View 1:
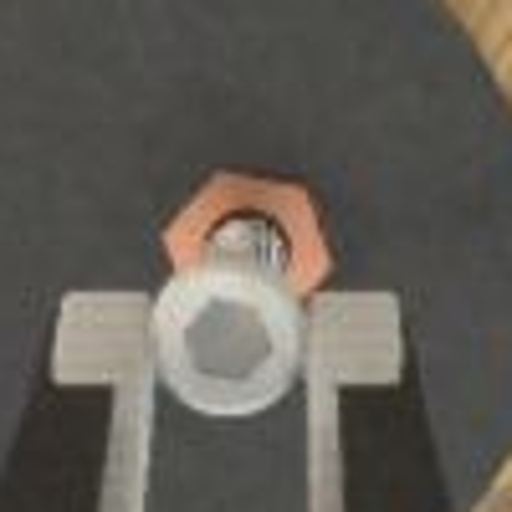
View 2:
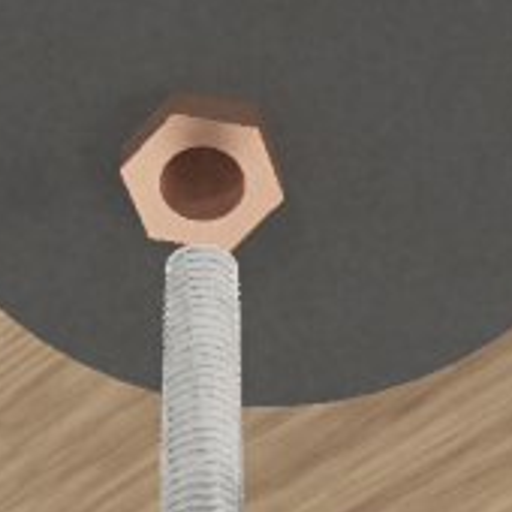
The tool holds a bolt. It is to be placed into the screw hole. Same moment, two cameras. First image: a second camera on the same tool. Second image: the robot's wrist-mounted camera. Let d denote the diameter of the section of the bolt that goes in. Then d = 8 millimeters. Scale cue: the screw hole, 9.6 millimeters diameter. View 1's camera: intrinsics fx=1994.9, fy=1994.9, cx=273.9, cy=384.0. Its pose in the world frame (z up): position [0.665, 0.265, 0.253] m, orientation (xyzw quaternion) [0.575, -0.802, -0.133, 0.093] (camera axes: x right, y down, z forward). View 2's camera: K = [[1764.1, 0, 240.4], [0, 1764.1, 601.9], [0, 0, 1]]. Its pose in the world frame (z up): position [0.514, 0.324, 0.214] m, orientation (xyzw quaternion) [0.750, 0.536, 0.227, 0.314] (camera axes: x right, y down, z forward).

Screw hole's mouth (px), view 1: (247, 251)
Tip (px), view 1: (244, 257)
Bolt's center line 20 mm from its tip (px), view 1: (238, 286)
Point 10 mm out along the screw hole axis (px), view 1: (245, 276)
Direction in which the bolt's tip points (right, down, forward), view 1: [0.01, -0.20, 0.98]
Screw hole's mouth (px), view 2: (202, 184)
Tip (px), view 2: (201, 269)
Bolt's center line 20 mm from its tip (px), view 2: (201, 406)
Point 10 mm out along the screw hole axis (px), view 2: (201, 236)
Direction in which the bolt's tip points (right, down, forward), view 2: [-0.01, -0.80, 0.60]
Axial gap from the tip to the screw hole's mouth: 12.3 mm
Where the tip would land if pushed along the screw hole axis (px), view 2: (203, 204)
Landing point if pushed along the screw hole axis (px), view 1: (246, 227)
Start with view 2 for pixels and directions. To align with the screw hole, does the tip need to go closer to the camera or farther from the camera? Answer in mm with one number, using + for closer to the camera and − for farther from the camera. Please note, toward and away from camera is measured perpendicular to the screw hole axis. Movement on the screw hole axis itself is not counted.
2.6
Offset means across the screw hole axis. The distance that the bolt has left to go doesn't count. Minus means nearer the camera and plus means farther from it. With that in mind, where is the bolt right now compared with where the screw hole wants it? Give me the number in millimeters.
+2.6 mm
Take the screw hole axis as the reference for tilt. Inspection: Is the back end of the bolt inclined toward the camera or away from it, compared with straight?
The back end is inclined 7° away from the camera.
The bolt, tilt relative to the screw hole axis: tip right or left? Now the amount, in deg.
1 degree left
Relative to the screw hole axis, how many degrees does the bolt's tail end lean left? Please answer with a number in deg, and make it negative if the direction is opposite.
-1
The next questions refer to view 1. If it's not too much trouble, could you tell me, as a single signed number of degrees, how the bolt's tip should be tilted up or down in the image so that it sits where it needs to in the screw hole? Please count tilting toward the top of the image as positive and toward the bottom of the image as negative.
+7°
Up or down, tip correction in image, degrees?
Up 7°
